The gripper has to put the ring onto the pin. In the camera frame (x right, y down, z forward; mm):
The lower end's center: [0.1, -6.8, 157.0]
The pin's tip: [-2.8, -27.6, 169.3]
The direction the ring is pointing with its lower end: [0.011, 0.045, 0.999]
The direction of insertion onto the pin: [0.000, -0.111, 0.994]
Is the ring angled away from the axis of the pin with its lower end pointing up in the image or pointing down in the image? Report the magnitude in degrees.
9 degrees down
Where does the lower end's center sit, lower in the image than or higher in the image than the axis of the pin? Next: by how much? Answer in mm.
19 mm lower
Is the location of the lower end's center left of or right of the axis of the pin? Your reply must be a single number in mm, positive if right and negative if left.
3
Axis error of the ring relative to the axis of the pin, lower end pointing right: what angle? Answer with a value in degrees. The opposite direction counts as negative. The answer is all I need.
1
